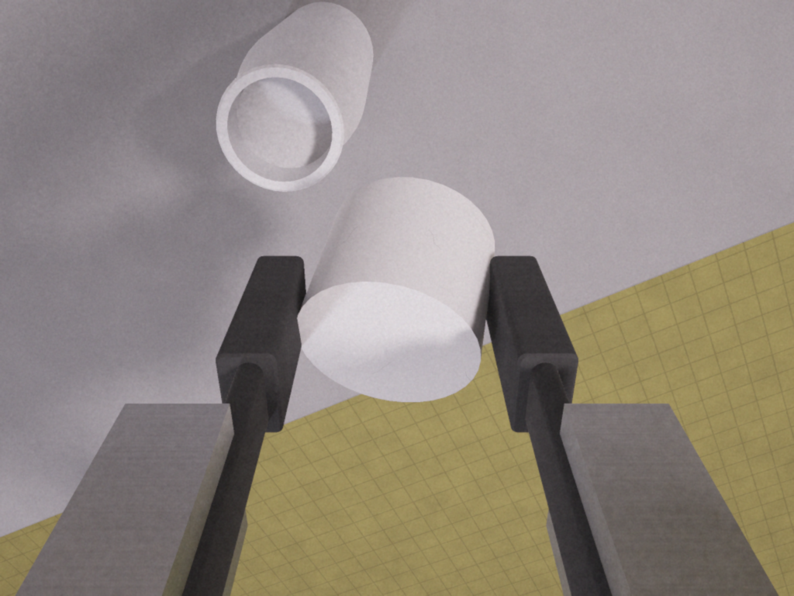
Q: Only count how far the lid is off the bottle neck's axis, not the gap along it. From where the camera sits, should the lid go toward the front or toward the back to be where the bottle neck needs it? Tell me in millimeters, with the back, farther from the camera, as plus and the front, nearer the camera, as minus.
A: -8.0 mm

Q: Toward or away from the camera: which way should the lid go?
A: Toward the camera

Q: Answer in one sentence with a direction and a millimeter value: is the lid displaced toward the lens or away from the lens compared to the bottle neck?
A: It is displaced 8.0 mm away from the lens.

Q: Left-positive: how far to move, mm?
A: 38.5 mm

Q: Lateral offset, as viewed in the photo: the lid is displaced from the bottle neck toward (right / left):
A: Right

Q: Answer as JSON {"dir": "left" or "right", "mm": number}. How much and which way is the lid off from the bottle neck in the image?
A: {"dir": "right", "mm": 38.5}

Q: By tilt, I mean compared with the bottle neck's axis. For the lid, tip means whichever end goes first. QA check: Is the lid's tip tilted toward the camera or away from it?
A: The tip is tilted 21° toward the camera.

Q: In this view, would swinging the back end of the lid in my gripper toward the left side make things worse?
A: Yes

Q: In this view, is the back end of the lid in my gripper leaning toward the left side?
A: Yes
